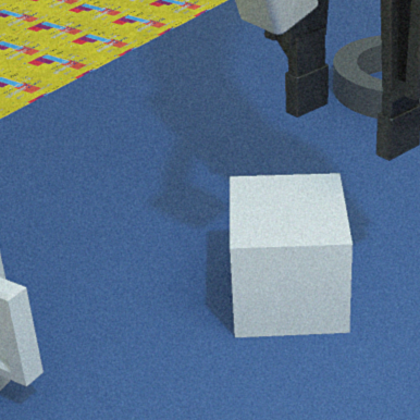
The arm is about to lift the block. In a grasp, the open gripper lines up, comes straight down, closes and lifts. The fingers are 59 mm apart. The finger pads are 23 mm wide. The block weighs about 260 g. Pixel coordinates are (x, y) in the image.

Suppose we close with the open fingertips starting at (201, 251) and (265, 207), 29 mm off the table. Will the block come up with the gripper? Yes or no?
No
